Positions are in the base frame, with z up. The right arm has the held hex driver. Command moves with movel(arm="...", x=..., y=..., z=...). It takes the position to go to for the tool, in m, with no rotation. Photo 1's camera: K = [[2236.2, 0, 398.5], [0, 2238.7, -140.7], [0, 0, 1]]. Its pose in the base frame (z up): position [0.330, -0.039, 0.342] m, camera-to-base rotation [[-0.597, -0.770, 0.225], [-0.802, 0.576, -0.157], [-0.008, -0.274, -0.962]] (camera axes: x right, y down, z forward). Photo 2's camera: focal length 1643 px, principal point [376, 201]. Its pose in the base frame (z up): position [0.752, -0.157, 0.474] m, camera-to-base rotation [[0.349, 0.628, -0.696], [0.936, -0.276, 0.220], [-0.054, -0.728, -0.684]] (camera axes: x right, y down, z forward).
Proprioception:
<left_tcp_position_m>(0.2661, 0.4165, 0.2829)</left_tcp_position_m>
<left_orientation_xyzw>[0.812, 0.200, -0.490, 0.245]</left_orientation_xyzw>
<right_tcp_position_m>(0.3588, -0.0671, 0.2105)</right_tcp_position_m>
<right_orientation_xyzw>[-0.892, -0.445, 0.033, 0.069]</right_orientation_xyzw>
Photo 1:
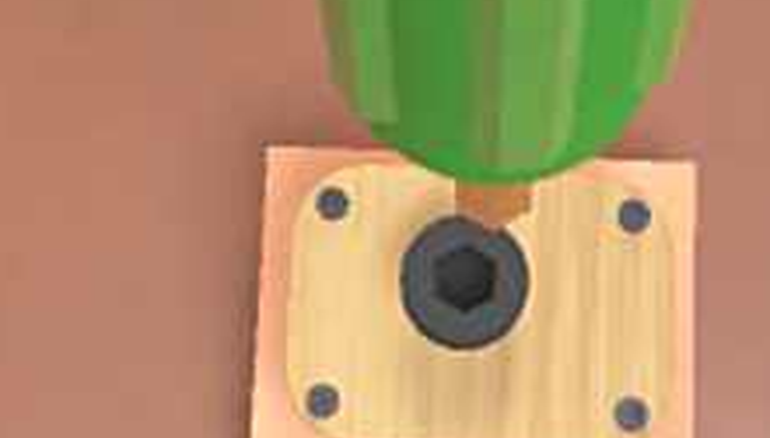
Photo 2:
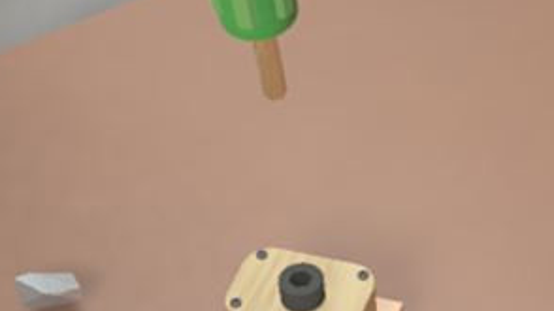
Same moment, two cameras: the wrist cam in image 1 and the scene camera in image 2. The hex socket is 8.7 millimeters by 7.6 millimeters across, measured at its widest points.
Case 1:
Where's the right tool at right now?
(0.3588, -0.0671, 0.2105)
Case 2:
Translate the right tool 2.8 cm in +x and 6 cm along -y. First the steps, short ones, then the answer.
Now at (0.3588, -0.0671, 0.2105)
Move by (0.0280, -0.0600, 0.0000)
x: 0.3588 + 0.0280 = 0.3868
y: -0.0671 - 0.0600 = -0.1271
z: 0.2105 + 0.0000 = 0.2105
Answer: movel(arm="right", x=0.3868, y=-0.1271, z=0.2105)
